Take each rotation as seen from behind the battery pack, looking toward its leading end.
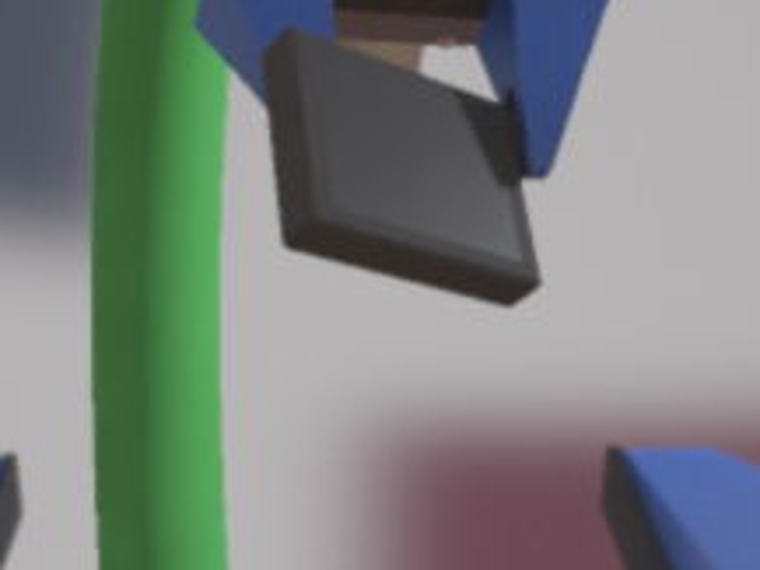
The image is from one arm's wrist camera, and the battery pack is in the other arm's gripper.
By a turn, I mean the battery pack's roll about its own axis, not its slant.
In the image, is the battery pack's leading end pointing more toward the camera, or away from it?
Toward
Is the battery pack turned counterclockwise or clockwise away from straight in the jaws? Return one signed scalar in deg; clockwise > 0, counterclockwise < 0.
-22
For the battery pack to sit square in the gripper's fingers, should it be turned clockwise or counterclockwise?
Clockwise
